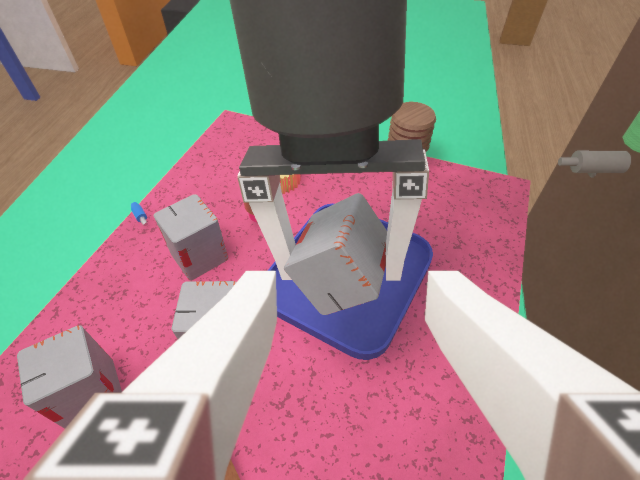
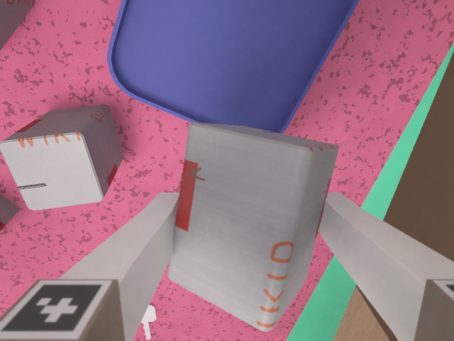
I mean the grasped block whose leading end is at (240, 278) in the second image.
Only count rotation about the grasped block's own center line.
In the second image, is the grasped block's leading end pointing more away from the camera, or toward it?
Away
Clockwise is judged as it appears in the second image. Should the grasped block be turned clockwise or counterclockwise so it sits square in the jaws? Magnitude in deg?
Counterclockwise, 31°
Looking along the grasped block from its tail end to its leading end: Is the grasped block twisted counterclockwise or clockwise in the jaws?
Clockwise
